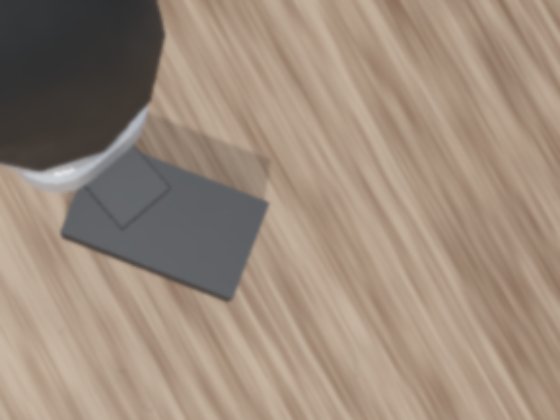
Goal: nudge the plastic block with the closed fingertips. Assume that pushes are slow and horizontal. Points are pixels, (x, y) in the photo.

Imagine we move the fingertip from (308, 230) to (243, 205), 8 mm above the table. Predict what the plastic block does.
It slides, and turns counterclockwise by about 15° (seen from above).
